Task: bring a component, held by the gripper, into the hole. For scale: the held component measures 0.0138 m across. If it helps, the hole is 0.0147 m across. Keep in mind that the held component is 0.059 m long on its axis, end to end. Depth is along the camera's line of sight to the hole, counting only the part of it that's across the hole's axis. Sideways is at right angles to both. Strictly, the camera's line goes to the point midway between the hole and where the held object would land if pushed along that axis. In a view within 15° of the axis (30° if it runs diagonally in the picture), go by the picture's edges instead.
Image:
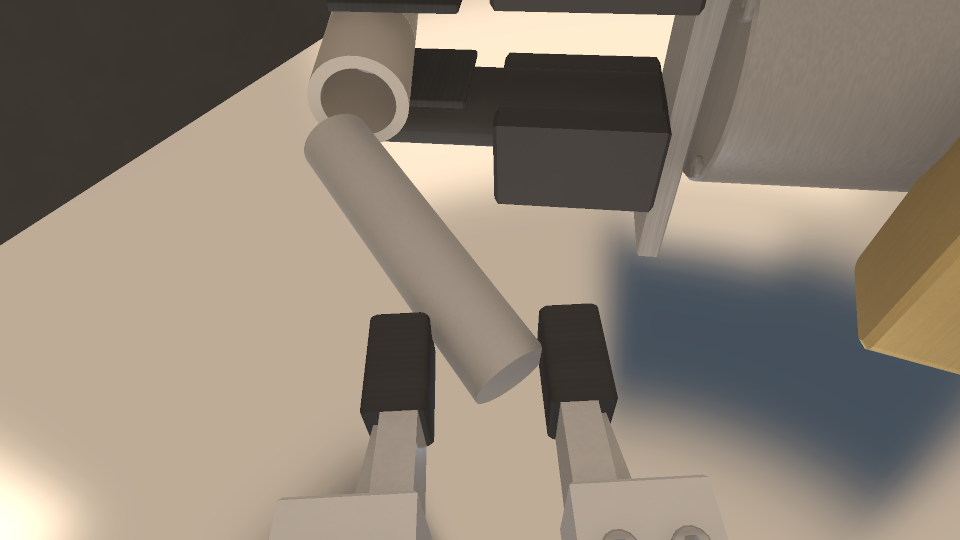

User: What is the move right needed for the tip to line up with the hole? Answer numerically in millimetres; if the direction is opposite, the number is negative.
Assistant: 2.5
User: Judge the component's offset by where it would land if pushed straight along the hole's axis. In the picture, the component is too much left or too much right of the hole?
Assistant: Too much left
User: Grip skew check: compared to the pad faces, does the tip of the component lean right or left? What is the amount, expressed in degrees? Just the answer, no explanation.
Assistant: left, 32°
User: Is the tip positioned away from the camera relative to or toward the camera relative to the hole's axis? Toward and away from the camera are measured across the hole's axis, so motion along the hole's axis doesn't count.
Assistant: away
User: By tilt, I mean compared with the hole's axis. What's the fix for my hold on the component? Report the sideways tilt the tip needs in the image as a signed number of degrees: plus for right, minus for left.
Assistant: 35°
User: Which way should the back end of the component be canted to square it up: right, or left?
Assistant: It should be canted left.
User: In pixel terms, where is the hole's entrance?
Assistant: (358, 103)
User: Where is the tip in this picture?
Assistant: (336, 142)
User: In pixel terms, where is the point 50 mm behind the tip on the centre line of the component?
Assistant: (477, 331)
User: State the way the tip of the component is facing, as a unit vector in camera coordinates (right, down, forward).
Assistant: [-0.57, -0.72, 0.40]
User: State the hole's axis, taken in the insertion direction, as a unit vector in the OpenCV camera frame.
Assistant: [-0.03, -0.76, 0.65]
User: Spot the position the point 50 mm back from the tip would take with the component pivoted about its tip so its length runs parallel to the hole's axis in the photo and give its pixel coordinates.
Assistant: (288, 353)
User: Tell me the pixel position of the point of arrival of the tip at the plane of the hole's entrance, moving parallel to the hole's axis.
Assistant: (339, 130)
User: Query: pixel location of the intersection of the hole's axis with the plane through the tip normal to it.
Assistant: (356, 114)
